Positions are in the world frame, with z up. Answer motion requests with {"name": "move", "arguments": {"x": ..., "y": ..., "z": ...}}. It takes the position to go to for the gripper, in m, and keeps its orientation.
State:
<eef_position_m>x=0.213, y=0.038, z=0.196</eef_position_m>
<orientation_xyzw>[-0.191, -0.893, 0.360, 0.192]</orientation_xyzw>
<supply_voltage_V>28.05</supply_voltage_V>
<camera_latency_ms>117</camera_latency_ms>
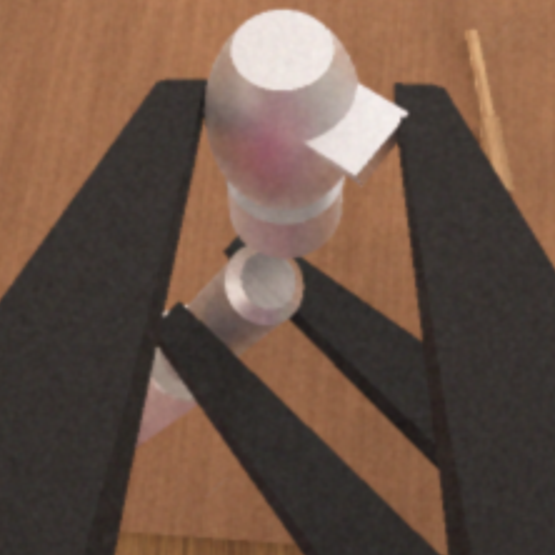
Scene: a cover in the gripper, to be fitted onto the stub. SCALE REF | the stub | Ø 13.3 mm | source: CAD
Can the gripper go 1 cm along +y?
{"name": "move", "arguments": {"x": 0.213, "y": 0.048, "z": 0.196}}
